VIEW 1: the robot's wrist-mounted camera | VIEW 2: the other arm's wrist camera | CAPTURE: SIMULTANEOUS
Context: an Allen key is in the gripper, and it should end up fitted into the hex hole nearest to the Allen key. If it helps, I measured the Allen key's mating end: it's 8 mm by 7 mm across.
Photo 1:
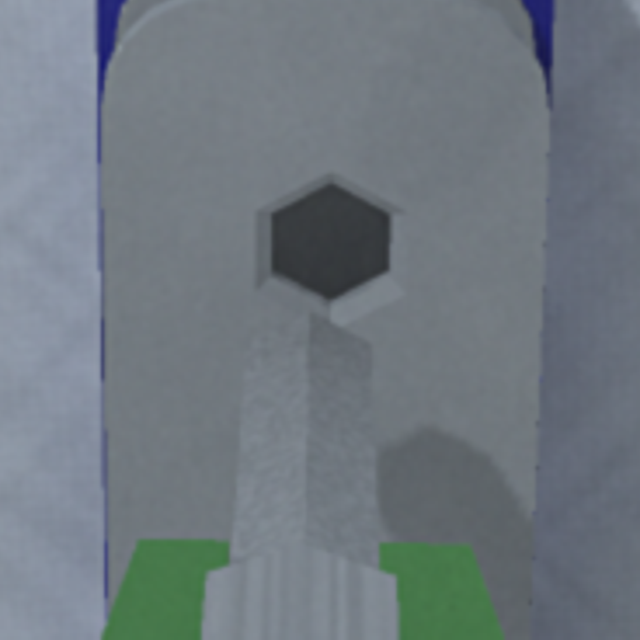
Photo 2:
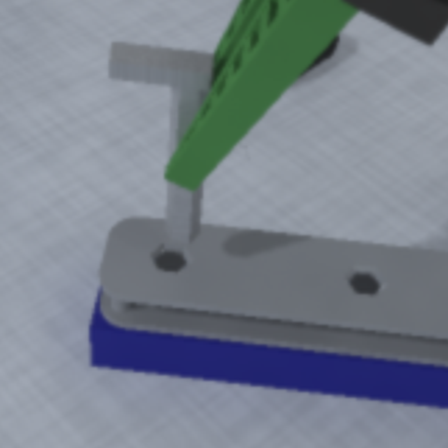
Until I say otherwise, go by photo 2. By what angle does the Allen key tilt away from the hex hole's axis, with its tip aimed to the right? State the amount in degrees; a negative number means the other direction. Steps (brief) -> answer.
Tip at (182, 233)
30 mm back along its center line: (188, 132)
If it were straight, that would be at (186, 131)
The difference has a component of 1.8 px to the right
At about 4.79 px/mm, that's 1.8 / 4.79 = 0.4 mm
Its rear end leans asin(0.4 / 30) = 1° that way, so its tip points to the left
Answer: -1
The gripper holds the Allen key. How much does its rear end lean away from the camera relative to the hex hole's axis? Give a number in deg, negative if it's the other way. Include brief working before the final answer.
Tip at (182, 233)
30 mm back along its center line: (188, 132)
If it were straight, that would be at (186, 131)
The difference has a component of 0.7 px nearer to the camera
At about 3.06 px/mm, that's 0.7 / 3.06 = 0.2 mm
Its rear end leans asin(0.2 / 30) = 0° that way
Answer: 0
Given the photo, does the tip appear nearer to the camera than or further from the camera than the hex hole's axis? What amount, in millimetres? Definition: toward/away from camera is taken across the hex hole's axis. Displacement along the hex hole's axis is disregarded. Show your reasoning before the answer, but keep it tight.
Photo 2: tip at (182, 233), hex hole at (171, 257)
Photo 1: tip at (308, 370), hex hole at (331, 252)
Let g be the gap along the axis, d the offset away from photo 2's camera, and s the offset to the right in photo 2
s ≈ 2.4 mm
In photo 2 it looks 5.7 mm out along the axis: 0.69 g + 0.72 d - 0.01 s = 5.7
In photo 1 it looks -1.3 mm across the axis (right is positive): 1.0 d + 0.08 s = -1.3
Solving: g = 9.9 mm, d = -1.5 mm
Answer: Nearer, 1.5 mm
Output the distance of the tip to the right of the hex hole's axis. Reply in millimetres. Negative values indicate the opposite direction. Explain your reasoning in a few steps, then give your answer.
Tip at (182, 233), hex hole at (171, 257)
Gap along the axis ≈ 9.9 mm
Pushed straight in, it lands at (181, 262)
Its miss has a component of 9.9 px to the right
Scale that way ≈ 4.19 px/mm
Offset = 9.9 / 4.19 = 2.4 mm
Answer: +2.4
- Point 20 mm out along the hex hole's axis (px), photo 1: (333, 422)
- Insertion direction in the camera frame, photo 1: [0.02, -0.27, 0.96]
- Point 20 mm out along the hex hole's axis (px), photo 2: (173, 196)
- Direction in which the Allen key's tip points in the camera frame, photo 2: [-0.07, 0.69, 0.72]
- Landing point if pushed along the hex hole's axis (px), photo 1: (309, 290)
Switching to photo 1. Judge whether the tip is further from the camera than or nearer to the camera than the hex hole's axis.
Further
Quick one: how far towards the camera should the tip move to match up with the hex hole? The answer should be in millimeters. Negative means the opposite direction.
+2.5
